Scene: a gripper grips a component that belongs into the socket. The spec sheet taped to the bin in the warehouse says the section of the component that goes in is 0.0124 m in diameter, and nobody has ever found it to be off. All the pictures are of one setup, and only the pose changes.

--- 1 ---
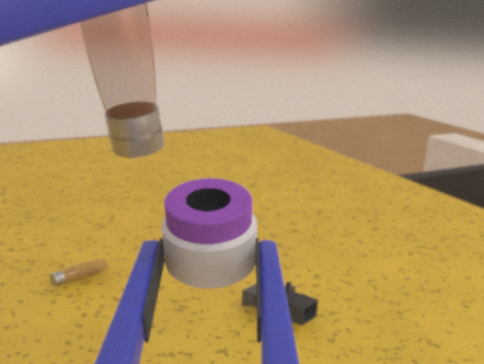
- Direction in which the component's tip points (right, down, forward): [0.08, 0.84, 0.53]

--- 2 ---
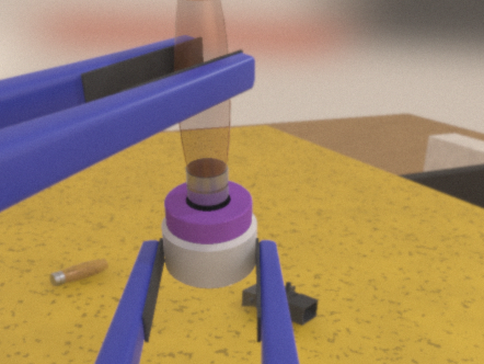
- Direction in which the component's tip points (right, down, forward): [0.00, 0.80, 0.60]

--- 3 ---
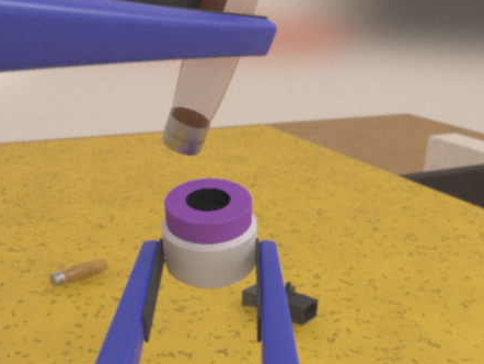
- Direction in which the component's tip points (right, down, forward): [-0.35, 0.76, 0.54]

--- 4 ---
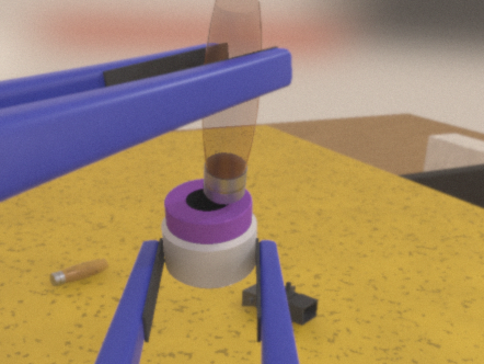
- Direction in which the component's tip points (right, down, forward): [-0.08, 0.67, 0.73]

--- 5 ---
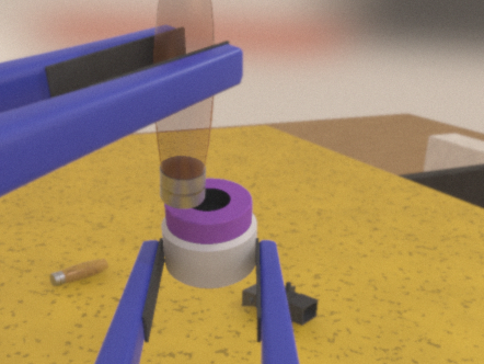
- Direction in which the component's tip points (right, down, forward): [-0.08, 0.76, 0.64]
